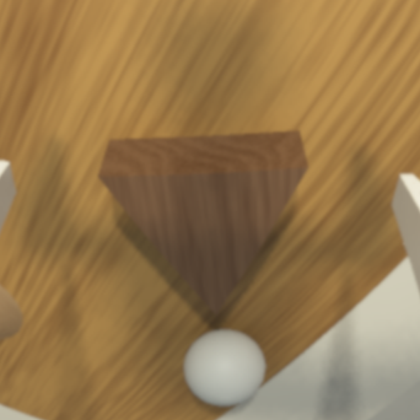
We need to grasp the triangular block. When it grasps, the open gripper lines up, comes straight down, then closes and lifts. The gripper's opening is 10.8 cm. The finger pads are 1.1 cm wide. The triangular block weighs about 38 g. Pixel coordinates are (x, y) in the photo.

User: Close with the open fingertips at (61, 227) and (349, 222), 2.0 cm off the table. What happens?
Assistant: It's held firmly, and lifts cleanly.
